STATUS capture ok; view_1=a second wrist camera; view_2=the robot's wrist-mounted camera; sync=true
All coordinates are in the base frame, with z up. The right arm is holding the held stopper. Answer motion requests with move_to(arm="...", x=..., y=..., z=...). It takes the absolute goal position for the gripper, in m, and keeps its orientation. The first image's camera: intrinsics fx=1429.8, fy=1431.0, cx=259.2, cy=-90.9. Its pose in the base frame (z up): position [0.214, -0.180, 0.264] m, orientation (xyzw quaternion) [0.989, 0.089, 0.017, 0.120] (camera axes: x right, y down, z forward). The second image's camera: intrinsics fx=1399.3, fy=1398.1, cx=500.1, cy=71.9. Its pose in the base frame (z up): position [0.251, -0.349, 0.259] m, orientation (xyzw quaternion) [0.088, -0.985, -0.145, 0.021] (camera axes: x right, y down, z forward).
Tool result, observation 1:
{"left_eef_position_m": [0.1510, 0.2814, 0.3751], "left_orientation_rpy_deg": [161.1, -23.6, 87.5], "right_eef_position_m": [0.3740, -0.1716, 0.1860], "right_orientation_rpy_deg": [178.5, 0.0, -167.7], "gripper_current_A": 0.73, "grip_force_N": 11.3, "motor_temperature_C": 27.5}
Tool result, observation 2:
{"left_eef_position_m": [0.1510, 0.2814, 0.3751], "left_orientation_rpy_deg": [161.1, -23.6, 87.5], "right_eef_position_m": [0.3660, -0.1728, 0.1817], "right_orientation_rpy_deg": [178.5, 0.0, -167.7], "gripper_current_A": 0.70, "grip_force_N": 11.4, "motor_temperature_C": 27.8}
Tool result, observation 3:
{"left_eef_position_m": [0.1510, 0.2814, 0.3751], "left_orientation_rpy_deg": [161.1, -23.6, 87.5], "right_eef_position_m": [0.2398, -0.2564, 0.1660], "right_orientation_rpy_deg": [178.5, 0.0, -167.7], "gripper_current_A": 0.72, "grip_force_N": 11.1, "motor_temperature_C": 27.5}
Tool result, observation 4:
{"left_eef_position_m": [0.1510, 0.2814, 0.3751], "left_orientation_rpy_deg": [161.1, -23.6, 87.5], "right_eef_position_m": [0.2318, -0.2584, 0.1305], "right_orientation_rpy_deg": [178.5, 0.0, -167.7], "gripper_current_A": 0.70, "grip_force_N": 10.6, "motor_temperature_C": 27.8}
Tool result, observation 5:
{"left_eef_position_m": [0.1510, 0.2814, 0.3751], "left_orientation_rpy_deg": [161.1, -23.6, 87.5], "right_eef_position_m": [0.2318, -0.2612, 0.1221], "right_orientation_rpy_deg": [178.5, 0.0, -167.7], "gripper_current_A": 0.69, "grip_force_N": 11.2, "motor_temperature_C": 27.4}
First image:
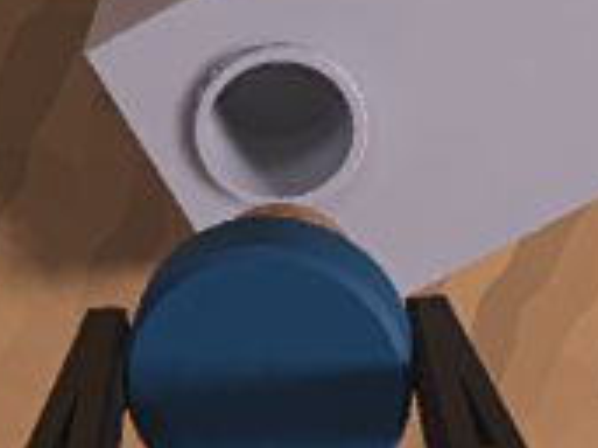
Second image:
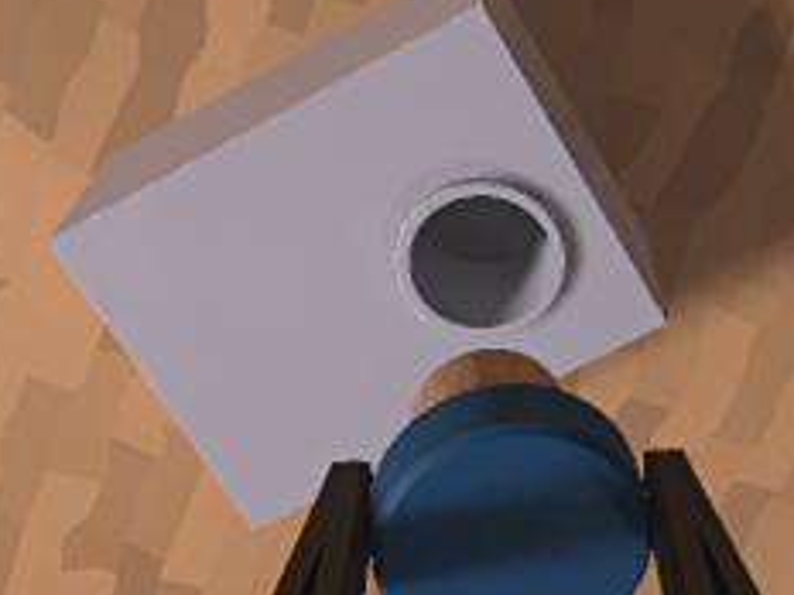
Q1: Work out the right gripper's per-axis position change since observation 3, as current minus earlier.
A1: [-0.0080, -0.0048, -0.0439]
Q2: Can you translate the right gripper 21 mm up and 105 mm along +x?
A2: move_to(arm="right", x=0.3368, y=-0.2612, z=0.1431)
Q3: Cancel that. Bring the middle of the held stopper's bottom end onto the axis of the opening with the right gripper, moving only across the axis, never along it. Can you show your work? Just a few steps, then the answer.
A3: Now at [0.2318, -0.2612, 0.1221]
Move by [0.0008, 0.0002, 0.0000]
x: 0.2318 + 0.0008 = 0.2326
y: -0.2612 + 0.0002 = -0.2610
z: 0.1221 + 0.0000 = 0.1221
Final answer: move_to(arm="right", x=0.2326, y=-0.2610, z=0.1221)
